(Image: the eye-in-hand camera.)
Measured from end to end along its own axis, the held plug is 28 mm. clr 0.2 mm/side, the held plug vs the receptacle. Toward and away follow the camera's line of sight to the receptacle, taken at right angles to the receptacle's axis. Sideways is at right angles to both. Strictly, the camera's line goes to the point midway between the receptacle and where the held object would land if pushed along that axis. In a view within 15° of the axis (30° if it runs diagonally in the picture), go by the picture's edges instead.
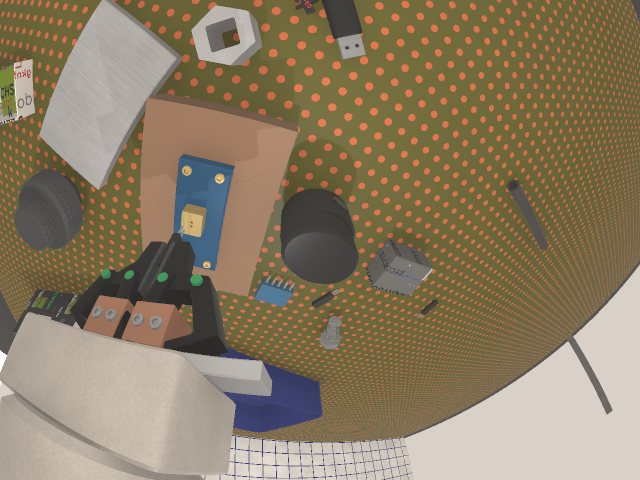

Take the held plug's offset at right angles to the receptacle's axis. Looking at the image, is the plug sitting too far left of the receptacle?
Yes

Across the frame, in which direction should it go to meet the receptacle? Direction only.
right

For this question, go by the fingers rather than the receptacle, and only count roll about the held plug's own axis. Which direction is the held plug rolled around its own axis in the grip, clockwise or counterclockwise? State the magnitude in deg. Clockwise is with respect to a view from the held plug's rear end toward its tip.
Can't tell exactly from this view: probably between 30° clockwise and 18° counterclockwise. I'd look again from closer, or from another side.

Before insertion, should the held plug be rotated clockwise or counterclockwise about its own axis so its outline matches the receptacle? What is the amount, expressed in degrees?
Hard to tell from this view: somewhere between 50° clockwise and 1° clockwise. I'd look again from closer, or from another side.

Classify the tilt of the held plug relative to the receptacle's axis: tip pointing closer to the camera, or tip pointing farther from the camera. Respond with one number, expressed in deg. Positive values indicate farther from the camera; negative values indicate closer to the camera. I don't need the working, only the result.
-7

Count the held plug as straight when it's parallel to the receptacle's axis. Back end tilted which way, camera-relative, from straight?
Away from the camera.

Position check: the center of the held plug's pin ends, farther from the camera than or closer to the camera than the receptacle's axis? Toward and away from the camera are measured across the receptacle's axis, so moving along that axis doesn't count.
Closer

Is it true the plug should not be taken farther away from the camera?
No
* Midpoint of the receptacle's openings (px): (191, 224)
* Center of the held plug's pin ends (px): (183, 228)
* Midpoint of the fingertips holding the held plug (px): (172, 249)
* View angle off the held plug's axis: 48°
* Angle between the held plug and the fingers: 0°
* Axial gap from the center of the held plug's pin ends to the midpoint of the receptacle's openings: 9.2 mm
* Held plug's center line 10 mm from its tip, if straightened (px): (177, 240)
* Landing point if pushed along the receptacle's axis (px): (188, 218)
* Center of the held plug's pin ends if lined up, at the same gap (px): (186, 234)
